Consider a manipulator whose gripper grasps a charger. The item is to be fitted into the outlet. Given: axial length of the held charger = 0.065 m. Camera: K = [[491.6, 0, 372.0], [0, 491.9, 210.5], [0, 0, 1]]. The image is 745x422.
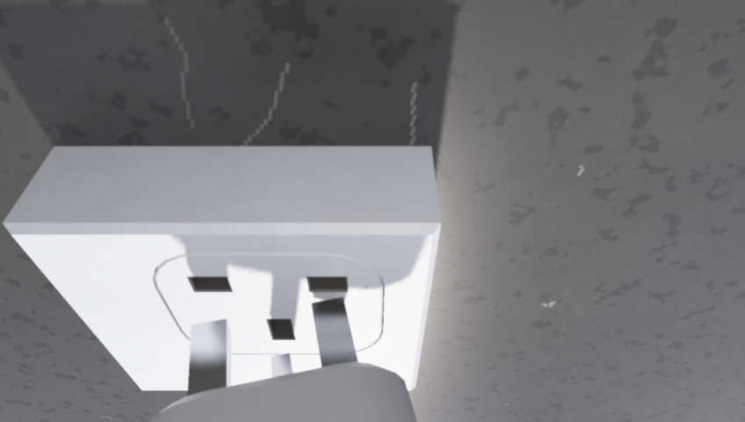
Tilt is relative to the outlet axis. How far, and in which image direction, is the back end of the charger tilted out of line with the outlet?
11° to the right
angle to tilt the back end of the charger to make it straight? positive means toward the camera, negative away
-8°
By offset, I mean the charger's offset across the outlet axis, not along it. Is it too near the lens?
No
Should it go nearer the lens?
Yes
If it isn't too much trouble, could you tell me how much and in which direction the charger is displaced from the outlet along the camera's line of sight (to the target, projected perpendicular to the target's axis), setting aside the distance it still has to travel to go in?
5.2 mm away from the camera
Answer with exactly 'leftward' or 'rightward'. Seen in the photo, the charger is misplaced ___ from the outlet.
rightward
